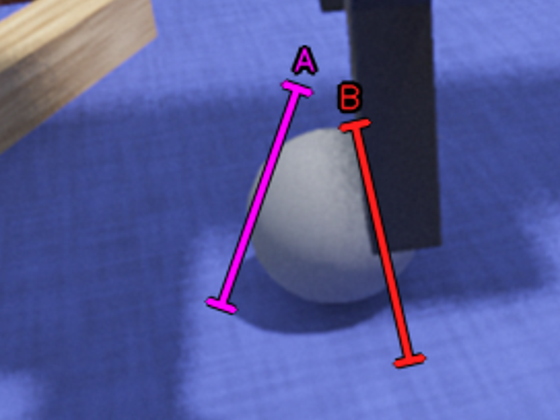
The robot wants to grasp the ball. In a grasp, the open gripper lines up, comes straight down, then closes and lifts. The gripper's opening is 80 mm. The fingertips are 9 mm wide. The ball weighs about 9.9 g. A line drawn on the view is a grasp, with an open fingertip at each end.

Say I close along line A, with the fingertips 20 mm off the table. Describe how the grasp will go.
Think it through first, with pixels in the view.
Open fingertips: (221, 305) and (297, 88)
Way in: clear.
The fingers overlap it by 8 mm from their tips.
They meet a corner or a slope.
That's too steep for friction to hold.
Answer: It slips out as the fingers close.
